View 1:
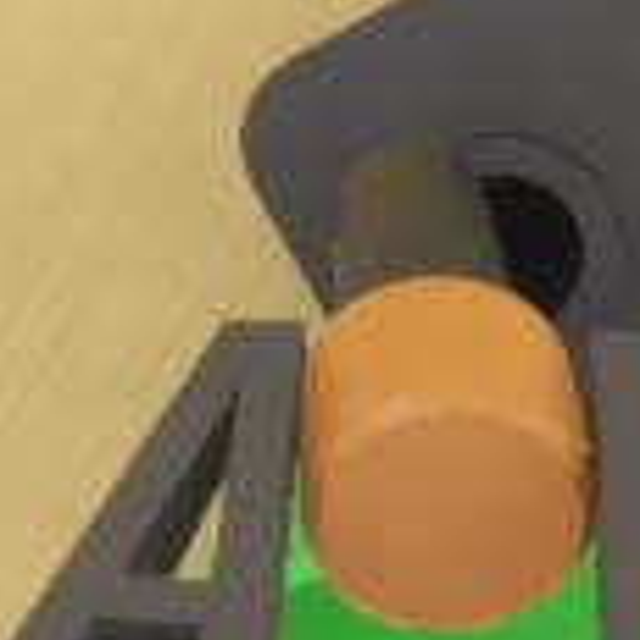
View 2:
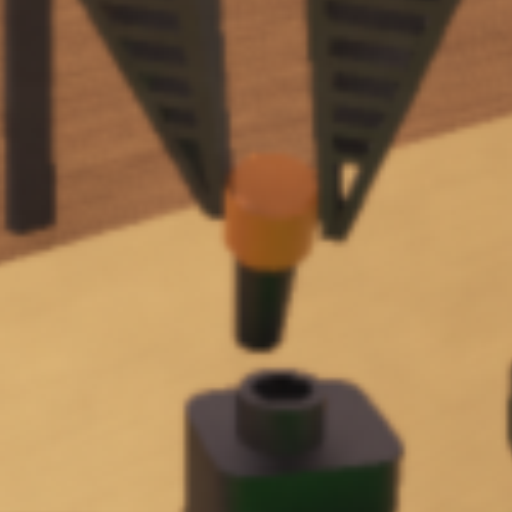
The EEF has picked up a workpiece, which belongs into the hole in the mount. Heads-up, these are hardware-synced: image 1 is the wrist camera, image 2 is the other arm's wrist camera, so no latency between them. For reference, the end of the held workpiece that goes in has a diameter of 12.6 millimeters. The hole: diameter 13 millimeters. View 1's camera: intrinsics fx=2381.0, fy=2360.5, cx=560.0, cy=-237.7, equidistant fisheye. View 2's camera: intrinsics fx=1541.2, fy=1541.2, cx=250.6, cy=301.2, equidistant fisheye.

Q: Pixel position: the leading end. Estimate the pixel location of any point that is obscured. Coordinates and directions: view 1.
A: (411,203)

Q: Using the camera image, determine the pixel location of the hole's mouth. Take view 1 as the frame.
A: (502,254)

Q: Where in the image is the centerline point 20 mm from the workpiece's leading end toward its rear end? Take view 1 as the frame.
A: (427,333)

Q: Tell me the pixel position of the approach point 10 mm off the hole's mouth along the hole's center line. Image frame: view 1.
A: (497,267)

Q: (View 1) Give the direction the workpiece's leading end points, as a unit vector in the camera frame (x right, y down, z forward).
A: [-0.11, -0.27, 0.96]

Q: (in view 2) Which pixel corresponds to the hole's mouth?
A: (282,388)

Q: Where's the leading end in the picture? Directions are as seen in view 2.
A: (258,334)

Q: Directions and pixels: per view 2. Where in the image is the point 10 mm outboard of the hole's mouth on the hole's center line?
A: (284,344)

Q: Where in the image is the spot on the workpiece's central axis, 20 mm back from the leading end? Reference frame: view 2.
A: (265,267)

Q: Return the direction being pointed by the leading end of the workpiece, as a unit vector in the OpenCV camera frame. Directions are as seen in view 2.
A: [-0.07, 0.67, 0.73]

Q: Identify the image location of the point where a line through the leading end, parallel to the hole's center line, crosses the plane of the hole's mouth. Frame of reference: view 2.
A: (256,374)

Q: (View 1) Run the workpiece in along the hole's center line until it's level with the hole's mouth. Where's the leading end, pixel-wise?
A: (420,194)

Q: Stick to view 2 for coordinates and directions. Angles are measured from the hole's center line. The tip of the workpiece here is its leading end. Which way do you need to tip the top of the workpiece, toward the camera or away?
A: away

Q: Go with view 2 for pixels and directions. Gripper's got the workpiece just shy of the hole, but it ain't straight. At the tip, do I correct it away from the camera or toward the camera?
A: Toward

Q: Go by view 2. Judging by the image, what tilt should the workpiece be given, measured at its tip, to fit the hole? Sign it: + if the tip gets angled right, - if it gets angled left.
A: 3°

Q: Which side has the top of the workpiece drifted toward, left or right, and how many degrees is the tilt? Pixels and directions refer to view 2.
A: Right, 3°

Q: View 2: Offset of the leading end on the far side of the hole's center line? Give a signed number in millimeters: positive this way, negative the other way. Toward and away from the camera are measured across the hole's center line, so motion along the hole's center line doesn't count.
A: +6

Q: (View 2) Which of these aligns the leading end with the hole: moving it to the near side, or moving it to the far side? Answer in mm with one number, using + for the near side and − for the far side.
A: +6

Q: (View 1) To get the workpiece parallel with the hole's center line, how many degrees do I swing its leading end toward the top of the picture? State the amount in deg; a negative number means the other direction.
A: -22

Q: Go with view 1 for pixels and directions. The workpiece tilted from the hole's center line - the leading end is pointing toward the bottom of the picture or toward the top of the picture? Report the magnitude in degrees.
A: 22° up
